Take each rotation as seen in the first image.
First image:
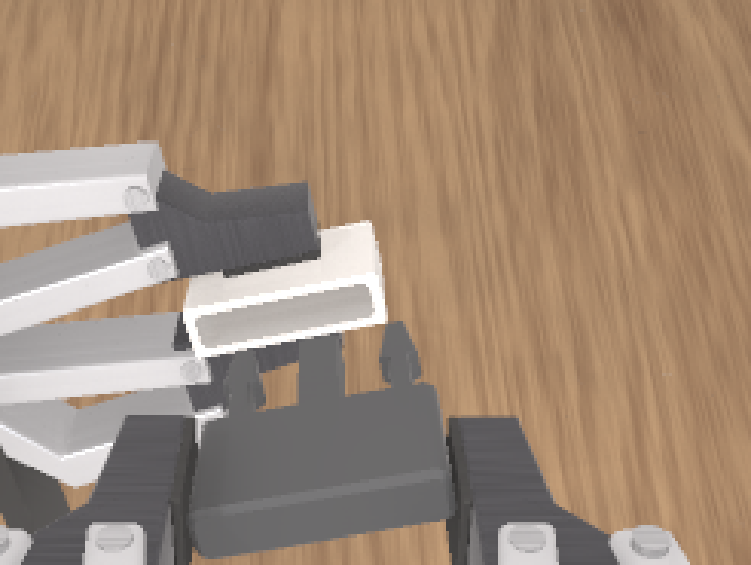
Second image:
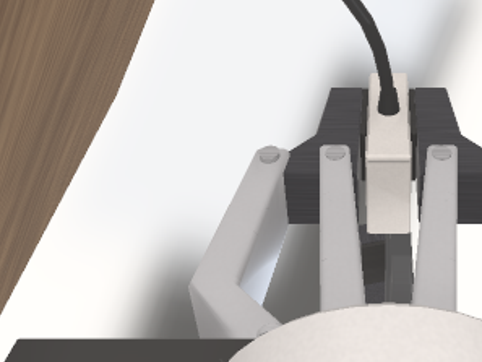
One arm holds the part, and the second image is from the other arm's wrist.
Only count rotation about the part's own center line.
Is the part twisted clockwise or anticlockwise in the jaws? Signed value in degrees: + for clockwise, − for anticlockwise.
-12
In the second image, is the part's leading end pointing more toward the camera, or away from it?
toward
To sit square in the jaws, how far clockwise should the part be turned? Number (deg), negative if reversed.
12
